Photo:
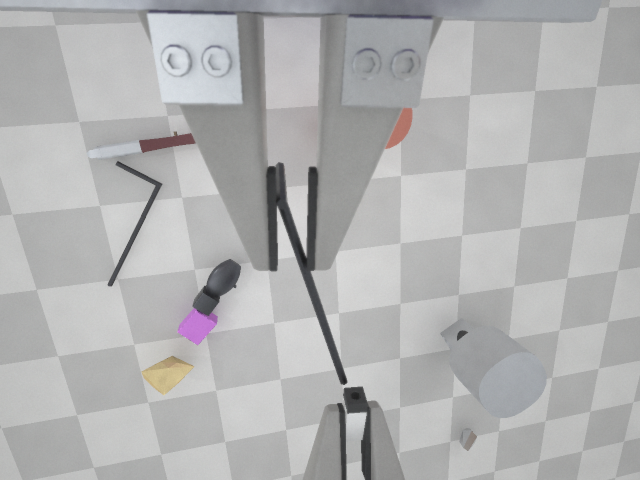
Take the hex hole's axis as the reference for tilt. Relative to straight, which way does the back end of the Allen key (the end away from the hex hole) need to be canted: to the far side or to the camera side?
Far side
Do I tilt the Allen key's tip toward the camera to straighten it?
Yes.
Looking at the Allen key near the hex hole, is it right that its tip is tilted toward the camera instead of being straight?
No
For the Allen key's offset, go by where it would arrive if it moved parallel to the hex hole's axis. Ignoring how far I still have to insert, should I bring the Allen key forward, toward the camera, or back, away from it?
I should bring it forward.
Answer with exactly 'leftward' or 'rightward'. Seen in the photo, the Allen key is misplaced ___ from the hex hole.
leftward
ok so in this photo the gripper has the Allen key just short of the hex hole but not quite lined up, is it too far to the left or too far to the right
too far to the left
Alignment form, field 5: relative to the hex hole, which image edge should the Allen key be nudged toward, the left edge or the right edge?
Right edge
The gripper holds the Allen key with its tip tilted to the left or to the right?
The tip is tilted to the right.
